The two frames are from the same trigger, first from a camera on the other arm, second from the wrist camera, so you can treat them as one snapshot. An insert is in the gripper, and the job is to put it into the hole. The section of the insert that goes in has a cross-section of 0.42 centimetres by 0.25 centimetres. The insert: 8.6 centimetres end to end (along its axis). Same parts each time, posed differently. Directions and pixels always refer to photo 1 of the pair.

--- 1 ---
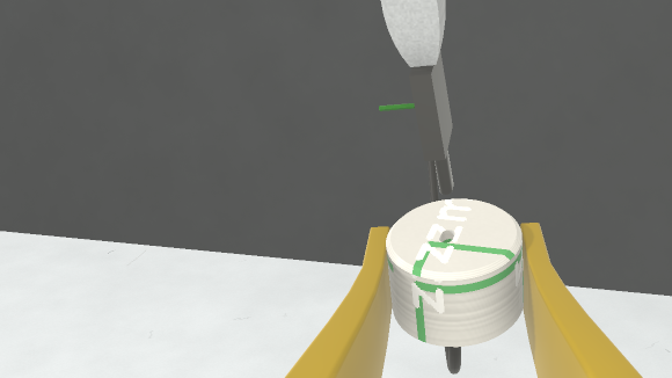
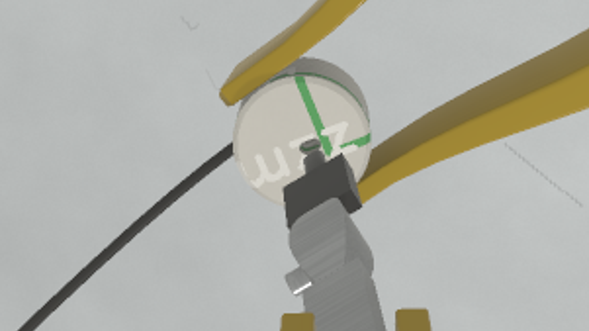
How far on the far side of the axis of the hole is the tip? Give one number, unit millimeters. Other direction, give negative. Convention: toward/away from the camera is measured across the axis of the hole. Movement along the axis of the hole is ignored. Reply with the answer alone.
-1.6
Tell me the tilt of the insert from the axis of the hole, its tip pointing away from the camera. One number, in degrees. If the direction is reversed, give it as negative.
2
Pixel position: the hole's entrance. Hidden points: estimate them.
(447, 236)
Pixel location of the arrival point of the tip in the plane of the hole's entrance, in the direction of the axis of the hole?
(450, 240)
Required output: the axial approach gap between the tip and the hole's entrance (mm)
11.6

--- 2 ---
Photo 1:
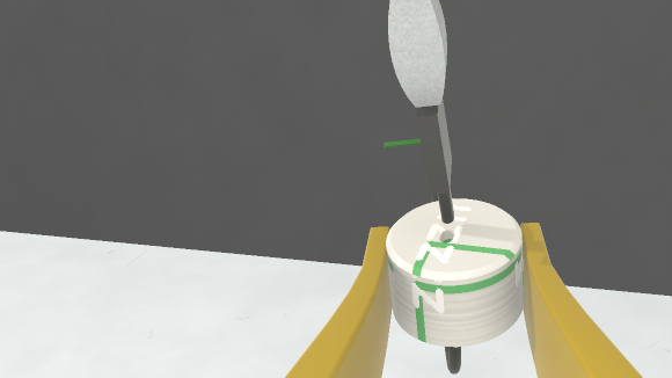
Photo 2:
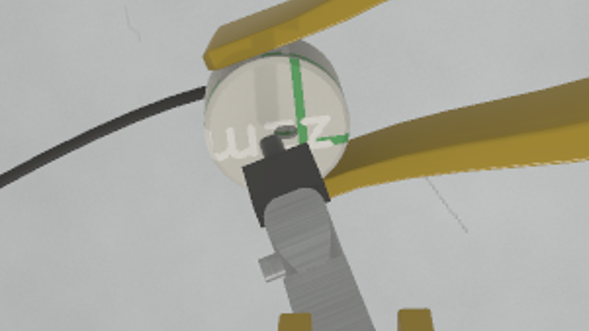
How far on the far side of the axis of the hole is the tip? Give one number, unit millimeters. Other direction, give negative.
3.1
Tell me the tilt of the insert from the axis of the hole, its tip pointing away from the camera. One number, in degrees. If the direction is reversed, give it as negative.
4
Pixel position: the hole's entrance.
(447, 236)
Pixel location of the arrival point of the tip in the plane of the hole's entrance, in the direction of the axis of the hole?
(448, 227)
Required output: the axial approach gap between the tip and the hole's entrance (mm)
2.3

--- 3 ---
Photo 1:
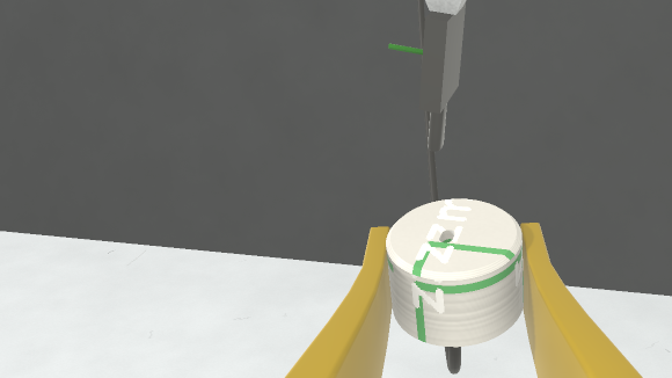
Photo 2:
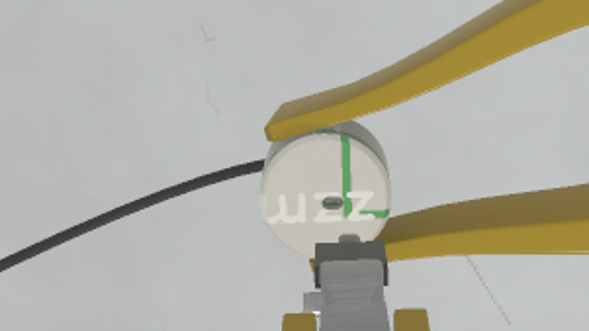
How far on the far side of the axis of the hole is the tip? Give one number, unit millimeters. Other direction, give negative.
-3.0
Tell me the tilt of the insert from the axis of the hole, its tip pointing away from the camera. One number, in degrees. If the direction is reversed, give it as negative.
3
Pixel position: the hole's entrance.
(447, 236)
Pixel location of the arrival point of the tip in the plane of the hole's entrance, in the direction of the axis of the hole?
(443, 245)
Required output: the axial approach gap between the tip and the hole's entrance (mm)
21.4

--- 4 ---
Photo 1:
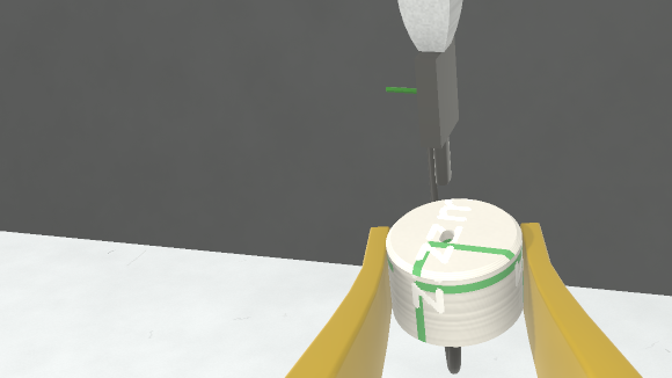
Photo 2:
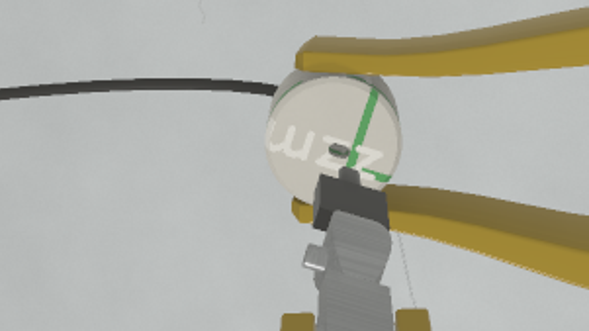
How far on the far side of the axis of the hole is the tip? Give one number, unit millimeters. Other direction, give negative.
-1.8
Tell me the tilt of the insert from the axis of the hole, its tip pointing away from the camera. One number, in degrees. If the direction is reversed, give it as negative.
0
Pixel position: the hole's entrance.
(447, 236)
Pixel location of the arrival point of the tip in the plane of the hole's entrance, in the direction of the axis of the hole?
(448, 241)
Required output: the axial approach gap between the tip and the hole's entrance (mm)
13.5
